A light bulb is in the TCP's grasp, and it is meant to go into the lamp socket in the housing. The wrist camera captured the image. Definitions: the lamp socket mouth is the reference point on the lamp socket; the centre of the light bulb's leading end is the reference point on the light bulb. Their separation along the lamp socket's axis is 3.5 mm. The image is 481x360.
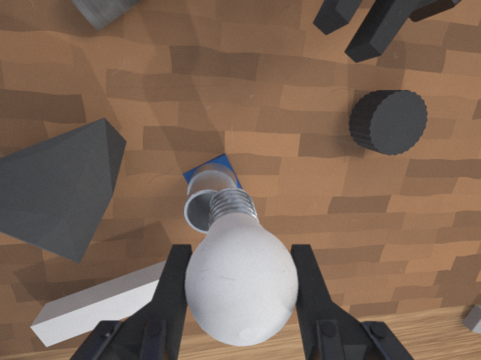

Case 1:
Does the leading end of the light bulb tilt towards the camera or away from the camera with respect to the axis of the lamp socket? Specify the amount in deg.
Towards, 4 degrees
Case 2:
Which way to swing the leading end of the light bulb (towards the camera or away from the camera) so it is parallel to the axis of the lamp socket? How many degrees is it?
Away, 4 degrees
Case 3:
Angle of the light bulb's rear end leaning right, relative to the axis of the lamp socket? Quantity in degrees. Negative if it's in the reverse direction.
5
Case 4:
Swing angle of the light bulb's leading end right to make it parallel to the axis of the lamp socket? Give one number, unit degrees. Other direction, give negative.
5
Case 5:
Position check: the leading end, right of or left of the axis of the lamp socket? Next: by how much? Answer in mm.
Right, 12.6 mm
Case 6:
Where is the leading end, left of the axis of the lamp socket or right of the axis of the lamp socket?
Right
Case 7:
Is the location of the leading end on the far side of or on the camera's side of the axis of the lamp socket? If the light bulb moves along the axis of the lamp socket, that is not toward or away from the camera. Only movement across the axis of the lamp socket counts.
Camera's side
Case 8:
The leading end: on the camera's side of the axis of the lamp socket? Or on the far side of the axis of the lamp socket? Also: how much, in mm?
Camera's side, 8.4 mm
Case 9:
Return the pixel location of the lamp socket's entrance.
x=208, y=213
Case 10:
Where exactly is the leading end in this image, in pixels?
x=231, y=205
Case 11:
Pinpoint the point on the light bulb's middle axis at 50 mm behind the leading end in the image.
x=240, y=272
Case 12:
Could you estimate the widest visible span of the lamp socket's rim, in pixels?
44 px
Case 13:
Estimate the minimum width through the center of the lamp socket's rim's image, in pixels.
38 px
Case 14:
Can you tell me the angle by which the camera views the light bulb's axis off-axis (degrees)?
33 degrees
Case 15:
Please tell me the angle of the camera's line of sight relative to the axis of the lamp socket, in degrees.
31 degrees
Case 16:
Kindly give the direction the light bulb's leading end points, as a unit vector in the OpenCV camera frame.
[-0.10, -0.45, 0.89]
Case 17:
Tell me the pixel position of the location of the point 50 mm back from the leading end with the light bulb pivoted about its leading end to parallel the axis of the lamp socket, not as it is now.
x=230, y=265
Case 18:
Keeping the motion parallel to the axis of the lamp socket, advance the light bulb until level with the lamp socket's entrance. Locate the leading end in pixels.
x=231, y=202
